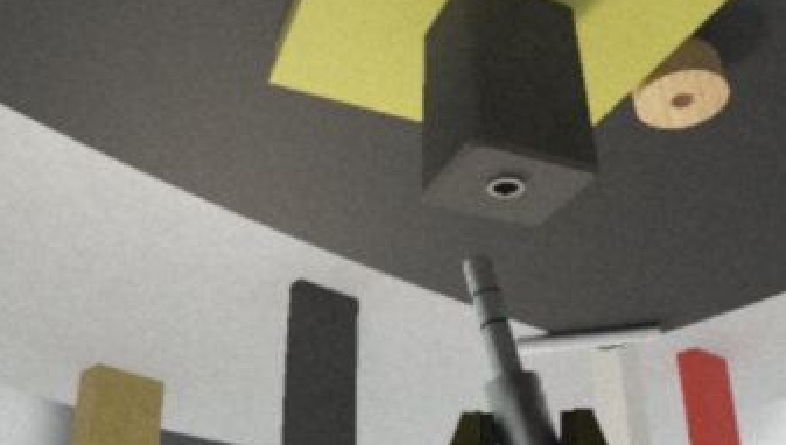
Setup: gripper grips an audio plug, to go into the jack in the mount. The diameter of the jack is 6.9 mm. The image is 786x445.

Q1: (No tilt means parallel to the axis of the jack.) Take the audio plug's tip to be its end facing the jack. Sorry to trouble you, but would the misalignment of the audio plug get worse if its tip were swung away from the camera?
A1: Yes
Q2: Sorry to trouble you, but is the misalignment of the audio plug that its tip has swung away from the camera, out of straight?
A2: Yes
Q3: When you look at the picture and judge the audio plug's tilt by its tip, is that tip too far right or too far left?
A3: The tip is too far left.
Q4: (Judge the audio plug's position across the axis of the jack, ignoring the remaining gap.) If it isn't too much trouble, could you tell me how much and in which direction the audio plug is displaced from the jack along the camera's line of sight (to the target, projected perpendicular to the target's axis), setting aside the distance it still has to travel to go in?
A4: 8 mm toward the camera
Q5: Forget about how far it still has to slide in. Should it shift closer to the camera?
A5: No
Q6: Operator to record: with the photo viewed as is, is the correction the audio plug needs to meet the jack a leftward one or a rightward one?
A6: Rightward
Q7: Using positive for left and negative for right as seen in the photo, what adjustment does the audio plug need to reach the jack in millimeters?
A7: -8 mm
